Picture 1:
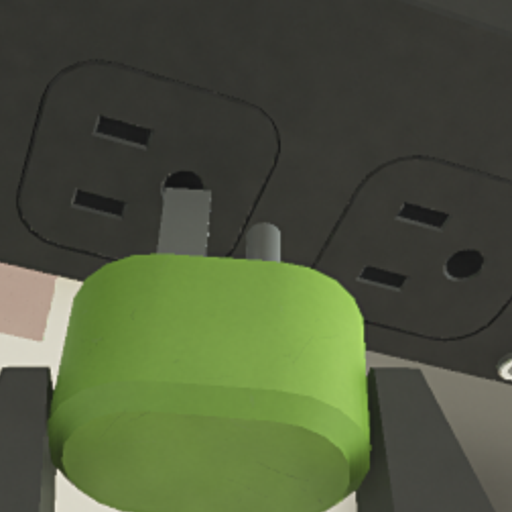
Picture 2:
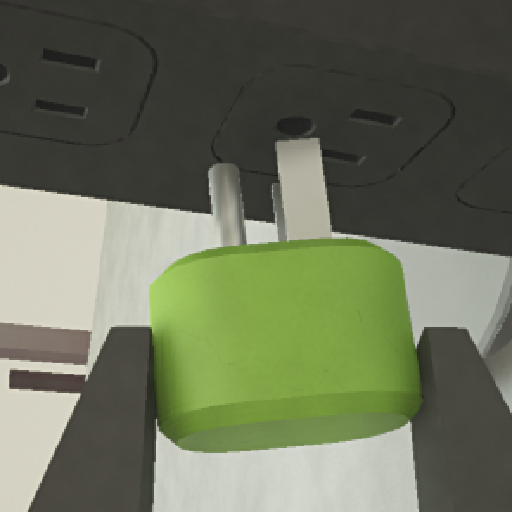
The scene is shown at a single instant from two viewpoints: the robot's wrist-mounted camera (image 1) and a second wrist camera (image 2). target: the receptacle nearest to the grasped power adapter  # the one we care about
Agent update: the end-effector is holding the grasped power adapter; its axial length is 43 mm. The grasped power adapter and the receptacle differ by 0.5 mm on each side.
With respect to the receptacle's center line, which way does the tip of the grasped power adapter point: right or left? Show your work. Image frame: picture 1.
Tip at (222, 231)
30 mm back along its center line: (211, 388)
If it were straight, that would be at (235, 385)
The difference has a component of 24.2 px left
At about 8.12 px/mm, that's 24.2 / 8.12 = 3.0 mm
Its tail end leans asin(3.0 / 30) = 6° that way, so its tip points right
So: Right

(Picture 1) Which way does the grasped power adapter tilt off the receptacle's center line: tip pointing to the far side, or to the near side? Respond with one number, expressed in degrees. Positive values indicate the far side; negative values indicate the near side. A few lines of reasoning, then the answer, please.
If it were straight, the grasped power adapter would be seen about 38° from end-on
It's seen about 39° from end-on
Its tail end leans 39 - 38 = 1° to the far side, so its tip points to the near side
So: -1

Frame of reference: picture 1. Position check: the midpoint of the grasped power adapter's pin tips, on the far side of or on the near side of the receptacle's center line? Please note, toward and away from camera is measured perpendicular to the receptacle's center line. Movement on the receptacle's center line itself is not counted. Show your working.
Picture 1: tip at (222, 231), receptacle at (145, 179)
Picture 2: tip at (260, 165), receptacle at (328, 134)
Let g be the gap along the axis, d the offset away from picture 1's camera, and s the offset to the right in picture 1
s ≈ 10.8 mm
In picture 1 it looks 7.1 mm out along the axis: 0.58 g + 0.82 d - 0.05 s = 7.1
In picture 2 it looks 4.0 mm out along the axis: 0.86 g - 0.51 d - 0.03 s = 4.0
Solving: g = 7.4 mm, d = 4.1 mm
So: Far side

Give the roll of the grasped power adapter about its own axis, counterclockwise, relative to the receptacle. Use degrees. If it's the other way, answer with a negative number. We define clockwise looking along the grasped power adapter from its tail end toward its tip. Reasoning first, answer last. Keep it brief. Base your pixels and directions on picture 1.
Across its tip, its midline runs from (165, 227) to (280, 234)
Matched to the receptacle, that would run from (168, 213) to (275, 248)
So it's rolled about 17° counterclockwise
So: 17
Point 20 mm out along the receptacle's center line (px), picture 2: (331, 248)
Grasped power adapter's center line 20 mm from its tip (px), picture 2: (275, 284)
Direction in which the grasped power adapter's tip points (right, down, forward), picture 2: [-0.10, -0.96, 0.26]
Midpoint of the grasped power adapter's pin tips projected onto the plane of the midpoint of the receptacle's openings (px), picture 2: (260, 122)
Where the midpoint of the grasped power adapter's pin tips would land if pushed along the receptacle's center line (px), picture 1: (220, 198)

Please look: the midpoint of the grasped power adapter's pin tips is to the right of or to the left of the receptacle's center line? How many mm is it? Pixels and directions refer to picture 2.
Left, 10.8 mm

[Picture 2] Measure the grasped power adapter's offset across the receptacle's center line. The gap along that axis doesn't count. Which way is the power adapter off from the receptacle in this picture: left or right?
left
